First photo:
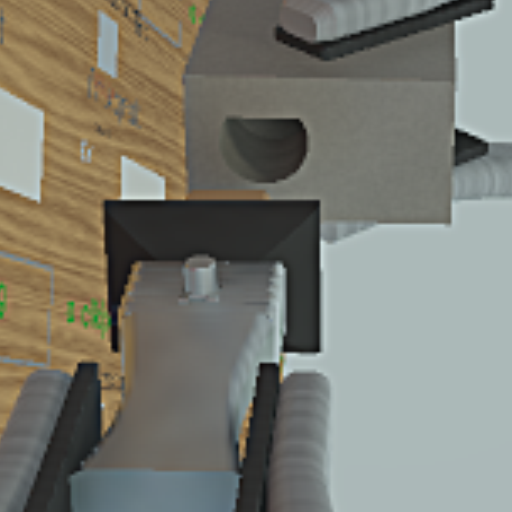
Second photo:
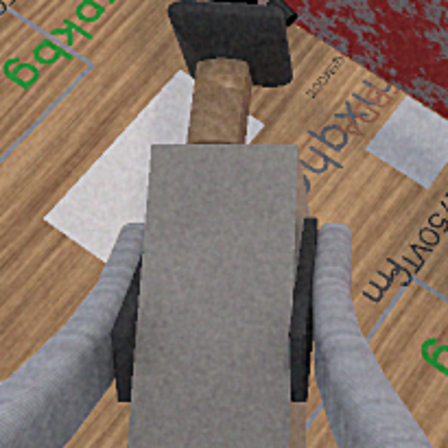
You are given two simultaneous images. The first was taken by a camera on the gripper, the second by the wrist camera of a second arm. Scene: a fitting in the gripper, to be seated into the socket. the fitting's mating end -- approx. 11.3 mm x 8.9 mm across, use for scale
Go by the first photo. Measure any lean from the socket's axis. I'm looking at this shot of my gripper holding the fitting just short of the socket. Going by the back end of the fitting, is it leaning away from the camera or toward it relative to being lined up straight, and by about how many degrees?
Toward the camera, 4.0°
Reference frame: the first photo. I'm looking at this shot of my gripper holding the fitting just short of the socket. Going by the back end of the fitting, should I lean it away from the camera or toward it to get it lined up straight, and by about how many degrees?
Away from the camera, 4.0°
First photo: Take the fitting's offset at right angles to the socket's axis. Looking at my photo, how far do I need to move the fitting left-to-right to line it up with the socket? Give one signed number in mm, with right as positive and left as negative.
+2.1 mm
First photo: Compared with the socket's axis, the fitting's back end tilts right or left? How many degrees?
0.3 degrees right
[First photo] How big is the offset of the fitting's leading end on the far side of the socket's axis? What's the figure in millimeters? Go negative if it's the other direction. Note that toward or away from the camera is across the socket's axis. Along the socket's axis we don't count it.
6.3
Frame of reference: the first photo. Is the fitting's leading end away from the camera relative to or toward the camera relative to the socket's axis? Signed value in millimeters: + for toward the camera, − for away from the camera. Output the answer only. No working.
-6.3
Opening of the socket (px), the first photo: [263, 142]
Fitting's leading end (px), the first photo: [229, 213]
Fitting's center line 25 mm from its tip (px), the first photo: [208, 299]
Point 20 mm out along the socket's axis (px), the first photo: [247, 211]
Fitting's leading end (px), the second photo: [220, 151]
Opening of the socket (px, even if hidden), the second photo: [250, 198]
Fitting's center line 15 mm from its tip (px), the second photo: [231, 67]
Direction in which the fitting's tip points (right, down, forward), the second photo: [-0.07, 0.93, -0.36]
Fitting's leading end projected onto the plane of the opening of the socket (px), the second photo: [217, 205]
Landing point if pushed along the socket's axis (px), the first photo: [237, 181]
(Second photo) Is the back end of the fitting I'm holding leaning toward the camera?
Yes.
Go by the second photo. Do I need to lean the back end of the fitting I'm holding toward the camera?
No.
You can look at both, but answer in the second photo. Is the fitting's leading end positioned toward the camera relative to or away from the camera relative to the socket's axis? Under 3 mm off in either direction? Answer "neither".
Away
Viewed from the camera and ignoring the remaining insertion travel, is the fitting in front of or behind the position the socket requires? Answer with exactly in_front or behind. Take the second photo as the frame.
behind
